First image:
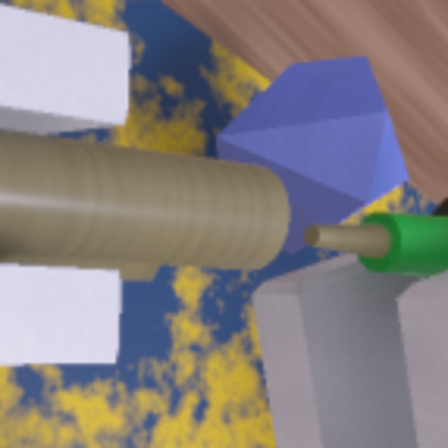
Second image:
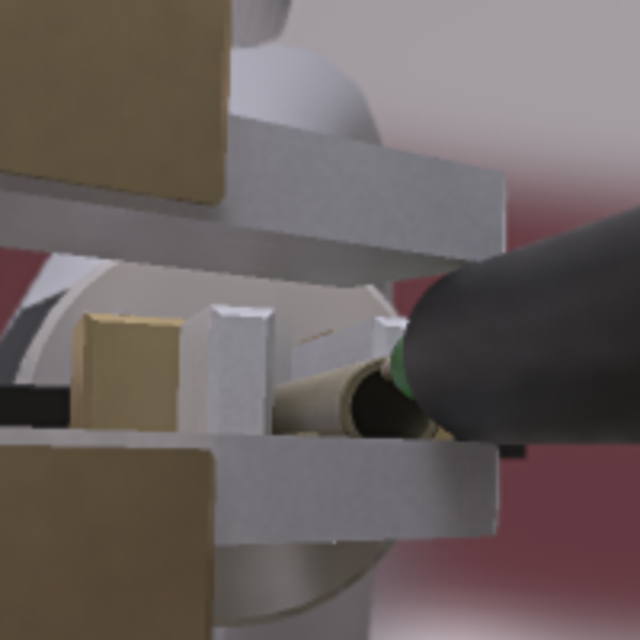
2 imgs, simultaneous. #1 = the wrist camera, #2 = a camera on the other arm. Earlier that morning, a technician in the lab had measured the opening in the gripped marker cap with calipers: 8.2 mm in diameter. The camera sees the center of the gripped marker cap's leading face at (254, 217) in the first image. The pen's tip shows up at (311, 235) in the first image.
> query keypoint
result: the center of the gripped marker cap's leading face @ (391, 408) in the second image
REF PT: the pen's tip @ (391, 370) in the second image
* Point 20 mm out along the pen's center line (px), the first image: (157, 221)
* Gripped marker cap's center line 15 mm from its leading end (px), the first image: (134, 205)
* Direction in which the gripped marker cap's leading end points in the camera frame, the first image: [0.70, 0.04, 0.71]
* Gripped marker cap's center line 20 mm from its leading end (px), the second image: (340, 416)
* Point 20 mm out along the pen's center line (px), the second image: (338, 379)
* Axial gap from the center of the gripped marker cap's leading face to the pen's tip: 4.6 mm
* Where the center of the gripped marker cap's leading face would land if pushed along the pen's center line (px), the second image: (405, 407)
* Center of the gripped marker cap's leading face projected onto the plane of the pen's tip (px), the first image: (287, 221)
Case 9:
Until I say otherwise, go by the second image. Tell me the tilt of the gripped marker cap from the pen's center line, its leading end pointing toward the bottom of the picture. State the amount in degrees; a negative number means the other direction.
-1
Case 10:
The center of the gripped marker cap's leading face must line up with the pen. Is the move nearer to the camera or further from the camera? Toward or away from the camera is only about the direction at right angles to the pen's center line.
Nearer
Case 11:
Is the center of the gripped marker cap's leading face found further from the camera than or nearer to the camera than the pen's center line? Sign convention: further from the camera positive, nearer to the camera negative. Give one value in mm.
0.9
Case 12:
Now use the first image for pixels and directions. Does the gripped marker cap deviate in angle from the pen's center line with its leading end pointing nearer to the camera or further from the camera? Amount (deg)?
Nearer, 1°
